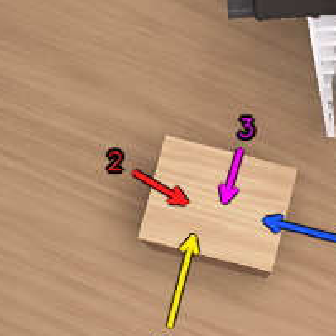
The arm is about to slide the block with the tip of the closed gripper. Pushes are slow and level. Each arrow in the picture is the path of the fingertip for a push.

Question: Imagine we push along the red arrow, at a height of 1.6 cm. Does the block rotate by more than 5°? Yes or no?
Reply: No
